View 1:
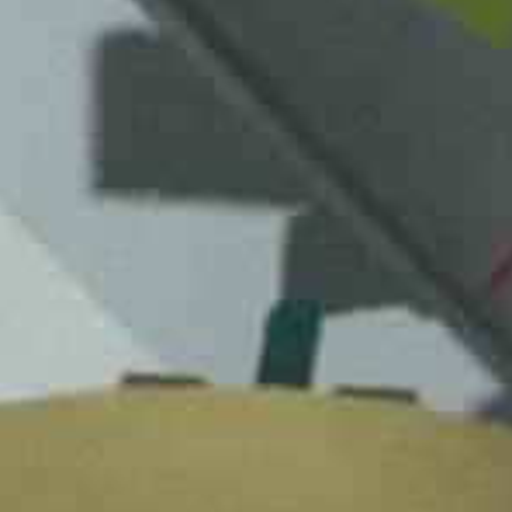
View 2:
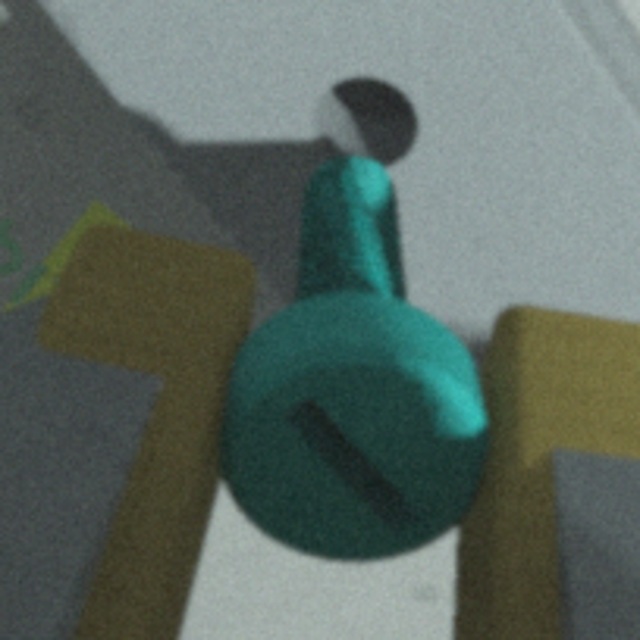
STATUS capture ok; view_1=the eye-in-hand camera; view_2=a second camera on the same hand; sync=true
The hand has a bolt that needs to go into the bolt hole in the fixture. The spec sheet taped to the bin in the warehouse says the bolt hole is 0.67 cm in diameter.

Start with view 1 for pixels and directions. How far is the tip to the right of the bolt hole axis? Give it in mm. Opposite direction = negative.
0
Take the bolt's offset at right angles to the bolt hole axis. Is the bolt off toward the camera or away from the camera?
toward the camera
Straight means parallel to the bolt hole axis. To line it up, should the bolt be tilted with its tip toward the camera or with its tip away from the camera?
Tilt it 8° with its tip away from the camera.
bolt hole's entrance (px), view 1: [293, 330]
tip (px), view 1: [295, 317]
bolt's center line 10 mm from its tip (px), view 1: [284, 377]
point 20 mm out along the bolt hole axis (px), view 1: [290, 434]
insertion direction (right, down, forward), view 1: [-0.04, -0.27, 0.96]
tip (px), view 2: [350, 197]
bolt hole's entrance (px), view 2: [365, 124]
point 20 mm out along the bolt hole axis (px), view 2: [325, 306]
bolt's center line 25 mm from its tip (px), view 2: [353, 417]
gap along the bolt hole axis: 3 mm
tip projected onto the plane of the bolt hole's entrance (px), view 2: [355, 172]
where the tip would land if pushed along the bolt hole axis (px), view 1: [295, 302]
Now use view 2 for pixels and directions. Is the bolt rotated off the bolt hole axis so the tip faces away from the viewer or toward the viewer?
away
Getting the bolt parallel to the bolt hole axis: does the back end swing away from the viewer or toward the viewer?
away
